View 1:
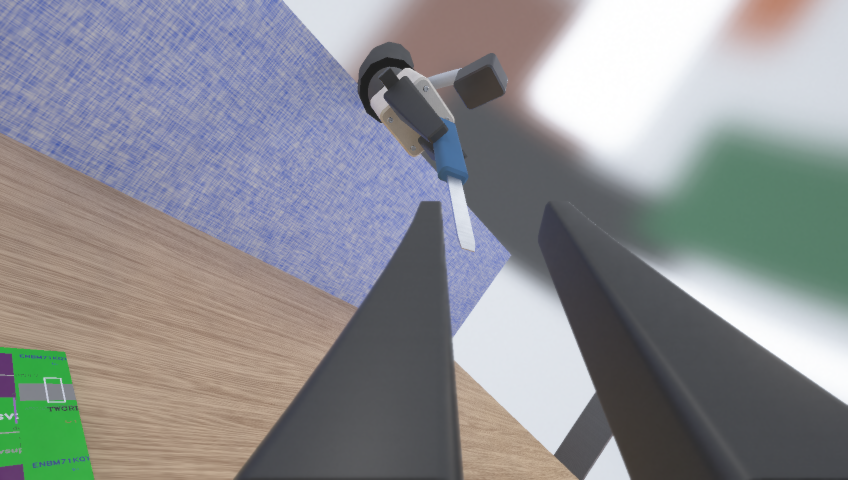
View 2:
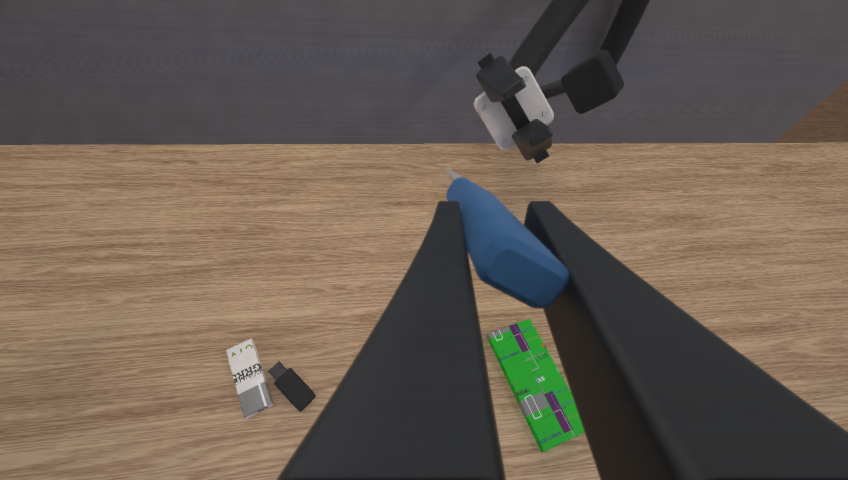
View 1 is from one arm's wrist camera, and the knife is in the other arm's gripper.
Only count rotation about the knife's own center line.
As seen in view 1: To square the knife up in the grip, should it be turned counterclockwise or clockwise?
Clockwise
